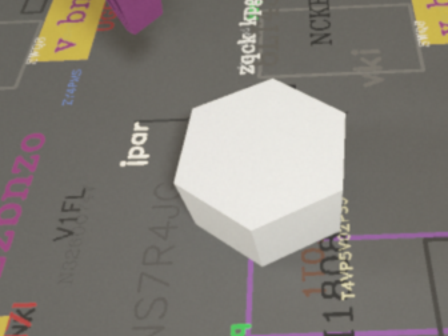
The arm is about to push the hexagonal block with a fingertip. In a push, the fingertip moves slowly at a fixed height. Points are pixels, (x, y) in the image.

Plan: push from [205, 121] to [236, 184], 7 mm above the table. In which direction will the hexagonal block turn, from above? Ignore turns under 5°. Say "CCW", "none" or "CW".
CCW

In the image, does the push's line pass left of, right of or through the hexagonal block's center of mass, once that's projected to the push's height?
Left of it

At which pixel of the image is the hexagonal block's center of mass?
[267, 170]
